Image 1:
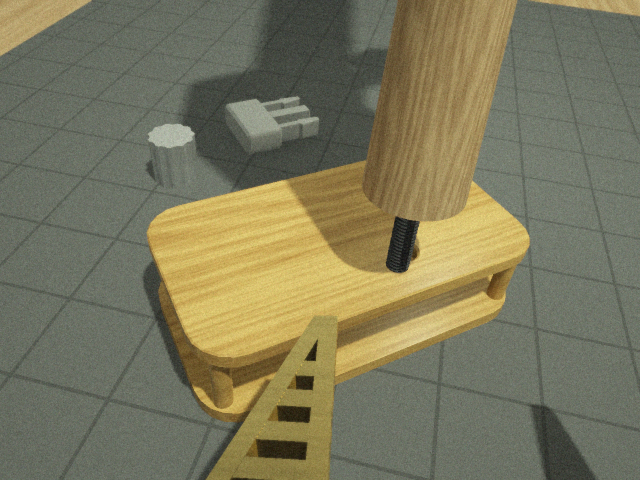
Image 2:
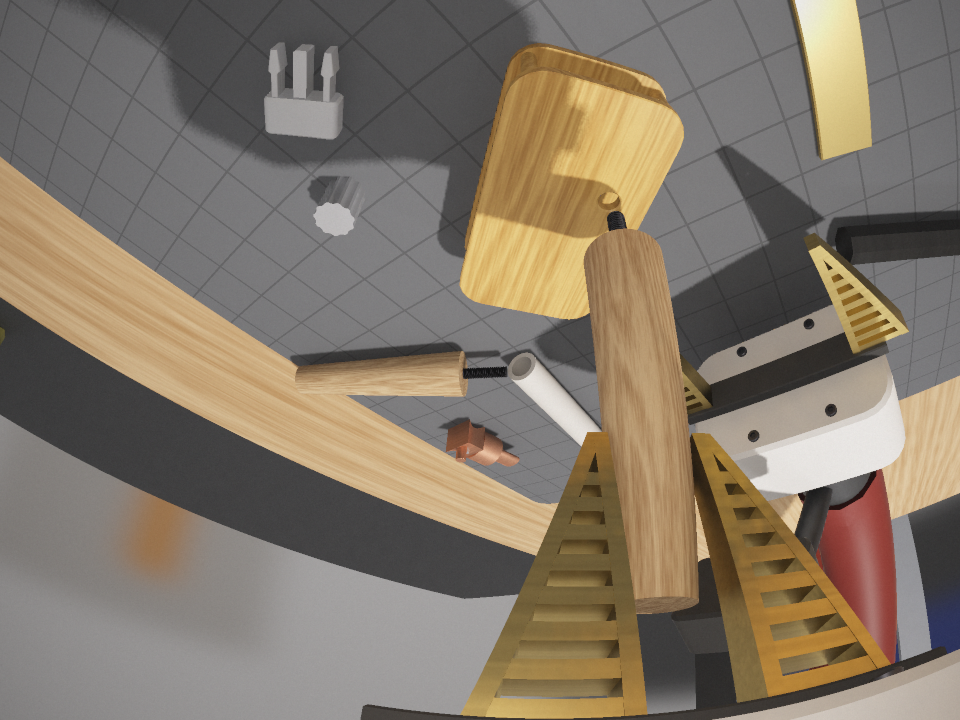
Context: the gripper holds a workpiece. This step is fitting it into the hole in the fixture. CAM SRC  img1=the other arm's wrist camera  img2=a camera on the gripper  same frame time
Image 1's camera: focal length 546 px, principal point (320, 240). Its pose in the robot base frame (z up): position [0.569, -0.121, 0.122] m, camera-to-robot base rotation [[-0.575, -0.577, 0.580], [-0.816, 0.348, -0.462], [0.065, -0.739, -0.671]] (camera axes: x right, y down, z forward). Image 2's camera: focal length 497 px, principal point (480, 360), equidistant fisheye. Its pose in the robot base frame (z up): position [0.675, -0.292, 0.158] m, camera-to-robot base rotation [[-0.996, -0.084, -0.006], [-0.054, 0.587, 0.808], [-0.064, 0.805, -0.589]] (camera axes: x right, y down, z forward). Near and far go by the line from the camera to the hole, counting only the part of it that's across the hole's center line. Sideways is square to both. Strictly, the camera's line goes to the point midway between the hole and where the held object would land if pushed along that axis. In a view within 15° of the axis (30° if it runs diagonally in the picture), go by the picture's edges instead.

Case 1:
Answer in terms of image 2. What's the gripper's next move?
Tilt the workpiece's rear end 4° to the far side, pivoting on its leading end. Move the workpiece 1.0 mm left and 6.5 mm to the near side. Then slide it straight in.
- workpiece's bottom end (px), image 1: (397, 265)
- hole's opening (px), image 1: (404, 250)
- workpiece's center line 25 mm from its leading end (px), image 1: (416, 181)
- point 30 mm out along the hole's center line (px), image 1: (426, 152)
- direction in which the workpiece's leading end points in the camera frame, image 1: [-0.08, 0.78, 0.62]
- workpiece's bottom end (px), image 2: (615, 217)
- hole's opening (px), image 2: (609, 202)
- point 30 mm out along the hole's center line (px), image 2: (622, 265)
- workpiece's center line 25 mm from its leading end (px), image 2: (624, 266)
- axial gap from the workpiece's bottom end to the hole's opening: 0.3 mm
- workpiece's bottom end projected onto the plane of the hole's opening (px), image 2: (615, 217)
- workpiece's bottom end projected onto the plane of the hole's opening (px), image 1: (396, 266)
